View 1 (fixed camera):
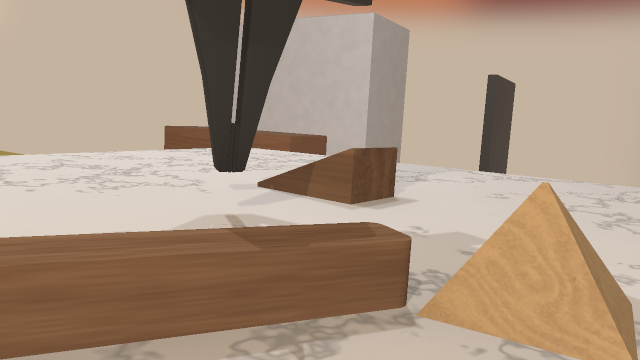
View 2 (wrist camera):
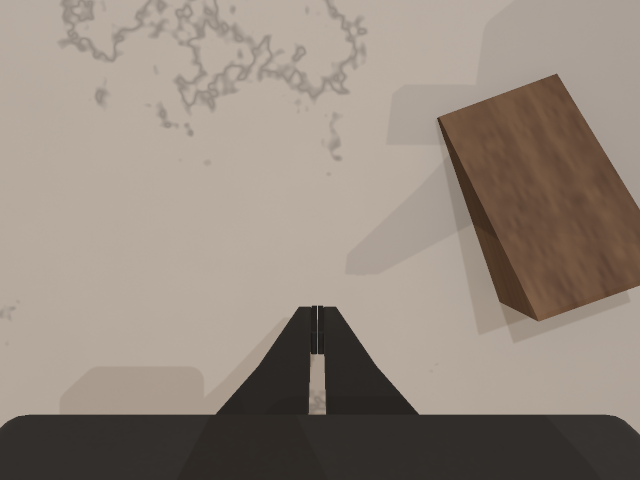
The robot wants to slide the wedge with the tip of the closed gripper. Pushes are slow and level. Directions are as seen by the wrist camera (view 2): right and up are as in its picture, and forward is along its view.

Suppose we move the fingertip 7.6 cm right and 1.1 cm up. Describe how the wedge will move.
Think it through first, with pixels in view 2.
The push goes from [317, 315] to [524, 285].
In view 2, it goes mostly right.
The center of mass is at [548, 216]. Projected to the push's height, it's at [562, 217].
The push's line passes below the center of mass.
Pushing right, below the center of mass, turns it counterclockwise.
Answer: It slides, and turns counterclockwise by about 10° (seen from above).

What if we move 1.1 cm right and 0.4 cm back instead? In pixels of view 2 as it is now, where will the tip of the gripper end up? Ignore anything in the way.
[348, 316]

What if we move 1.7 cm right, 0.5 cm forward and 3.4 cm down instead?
[361, 402]

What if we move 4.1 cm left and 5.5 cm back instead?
[150, 352]

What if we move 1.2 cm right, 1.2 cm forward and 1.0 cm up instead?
[348, 285]

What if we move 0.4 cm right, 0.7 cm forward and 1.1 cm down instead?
[326, 340]
